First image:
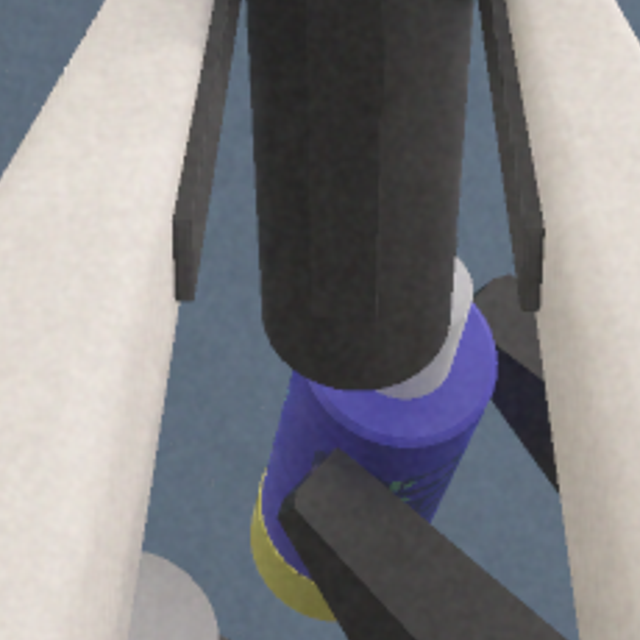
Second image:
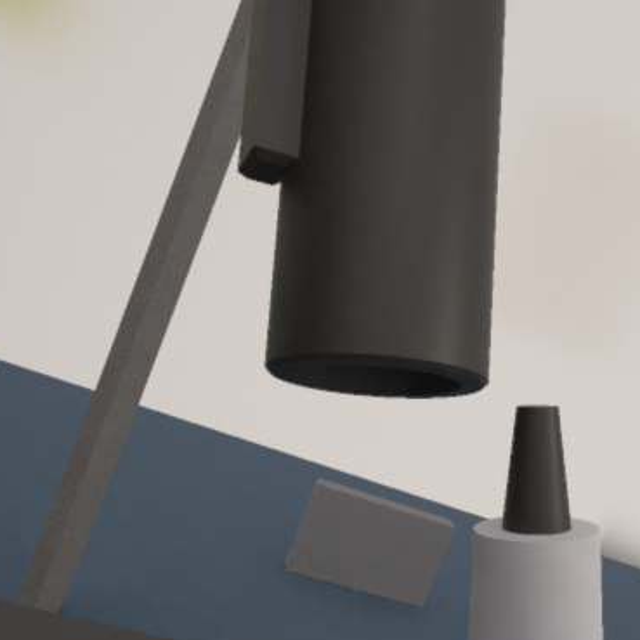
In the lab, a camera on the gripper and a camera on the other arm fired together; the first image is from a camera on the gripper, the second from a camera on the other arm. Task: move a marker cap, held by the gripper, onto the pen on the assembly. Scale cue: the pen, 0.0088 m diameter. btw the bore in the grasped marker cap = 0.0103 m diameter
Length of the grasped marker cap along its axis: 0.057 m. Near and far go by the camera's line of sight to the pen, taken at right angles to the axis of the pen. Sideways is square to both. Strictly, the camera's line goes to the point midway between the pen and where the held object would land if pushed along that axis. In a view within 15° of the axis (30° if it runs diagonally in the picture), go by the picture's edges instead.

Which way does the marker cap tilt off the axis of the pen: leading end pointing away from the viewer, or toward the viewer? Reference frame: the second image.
toward
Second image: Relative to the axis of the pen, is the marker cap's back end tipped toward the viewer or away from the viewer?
away
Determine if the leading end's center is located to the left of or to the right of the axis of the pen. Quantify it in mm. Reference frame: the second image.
left, 9.8 mm
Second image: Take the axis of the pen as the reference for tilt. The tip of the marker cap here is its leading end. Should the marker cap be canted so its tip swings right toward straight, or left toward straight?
Right
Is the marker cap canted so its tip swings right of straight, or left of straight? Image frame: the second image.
Left
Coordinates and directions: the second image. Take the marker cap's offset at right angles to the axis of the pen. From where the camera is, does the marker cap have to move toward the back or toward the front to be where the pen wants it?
front
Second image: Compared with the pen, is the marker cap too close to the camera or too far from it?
Too far
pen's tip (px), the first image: (440, 239)
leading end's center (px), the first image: (355, 311)
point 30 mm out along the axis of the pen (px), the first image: (525, 5)
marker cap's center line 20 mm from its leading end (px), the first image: (357, 130)
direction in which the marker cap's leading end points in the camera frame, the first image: [0.05, 0.73, 0.68]
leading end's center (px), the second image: (379, 381)
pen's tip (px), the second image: (537, 406)
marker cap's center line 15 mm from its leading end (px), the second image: (394, 156)
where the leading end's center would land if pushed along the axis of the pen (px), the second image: (379, 404)
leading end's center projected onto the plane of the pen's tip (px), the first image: (353, 320)
